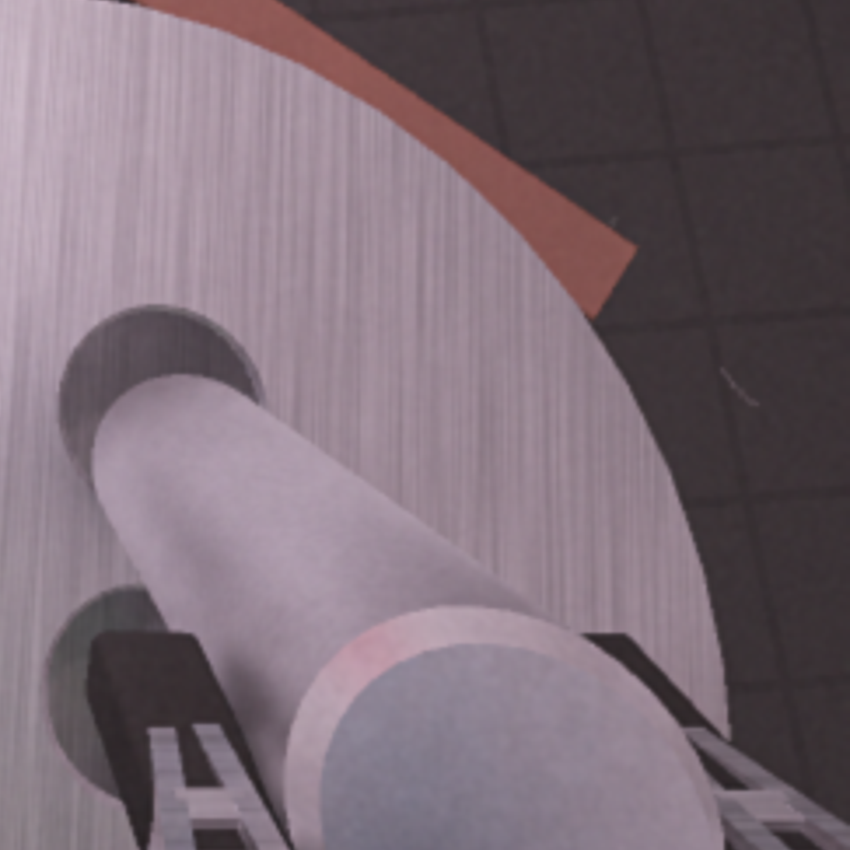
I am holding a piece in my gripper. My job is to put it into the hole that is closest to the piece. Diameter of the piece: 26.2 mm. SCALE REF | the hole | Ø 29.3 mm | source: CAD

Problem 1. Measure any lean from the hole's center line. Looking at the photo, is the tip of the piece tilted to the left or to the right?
To the right.
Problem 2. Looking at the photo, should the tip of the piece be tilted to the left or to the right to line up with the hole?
To the left.
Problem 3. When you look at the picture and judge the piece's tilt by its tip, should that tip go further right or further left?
The tip should go further left.
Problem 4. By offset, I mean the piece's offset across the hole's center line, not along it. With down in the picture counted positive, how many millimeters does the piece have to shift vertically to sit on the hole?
-5.8 mm
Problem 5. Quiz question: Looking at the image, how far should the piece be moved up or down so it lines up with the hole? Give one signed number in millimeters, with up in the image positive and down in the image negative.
+5.8 mm
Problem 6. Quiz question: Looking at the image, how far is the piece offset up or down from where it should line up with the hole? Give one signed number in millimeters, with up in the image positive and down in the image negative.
-5.8 mm
